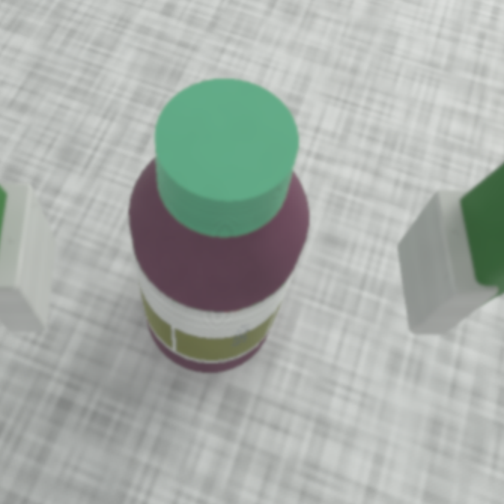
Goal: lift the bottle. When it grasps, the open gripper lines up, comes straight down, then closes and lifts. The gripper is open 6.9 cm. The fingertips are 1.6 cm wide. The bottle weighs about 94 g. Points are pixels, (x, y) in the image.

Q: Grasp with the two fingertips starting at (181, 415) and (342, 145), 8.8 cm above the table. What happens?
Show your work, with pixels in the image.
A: Way in: clear.
The fingers overlap it by 1.9 cm from their tips.
They only catch its edge, so the first finger pushes it aside.
Answer: A finger catches its edge, and pushes it aside.
